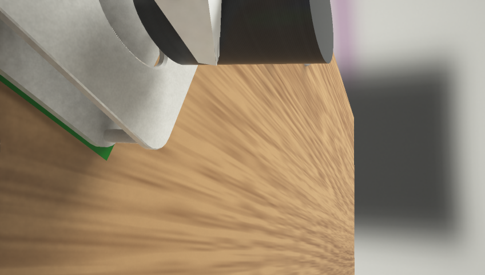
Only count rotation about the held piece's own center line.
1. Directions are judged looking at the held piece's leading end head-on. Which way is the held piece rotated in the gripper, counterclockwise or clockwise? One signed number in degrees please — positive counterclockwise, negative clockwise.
0
